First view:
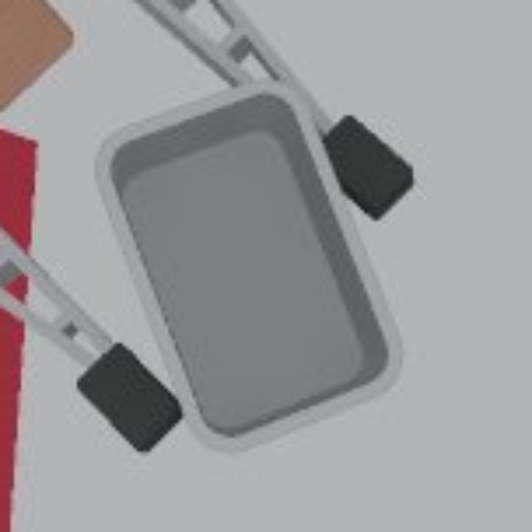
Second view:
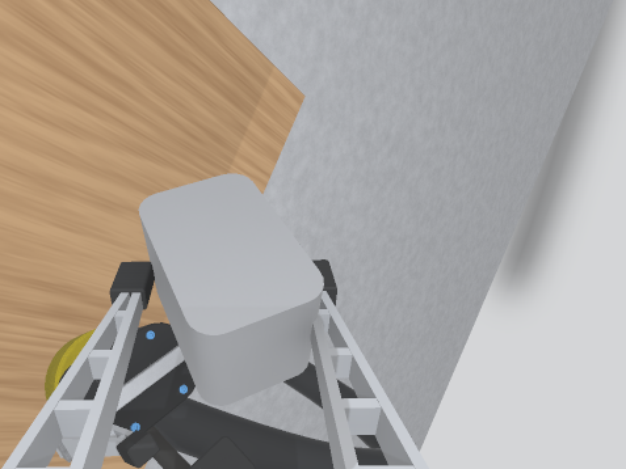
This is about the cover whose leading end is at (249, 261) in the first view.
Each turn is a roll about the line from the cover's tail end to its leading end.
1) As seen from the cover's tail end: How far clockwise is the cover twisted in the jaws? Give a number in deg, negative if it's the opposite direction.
-24

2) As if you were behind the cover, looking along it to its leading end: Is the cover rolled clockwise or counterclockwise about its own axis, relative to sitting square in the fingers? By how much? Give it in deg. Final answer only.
24° counterclockwise

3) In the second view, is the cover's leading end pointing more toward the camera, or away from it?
Away
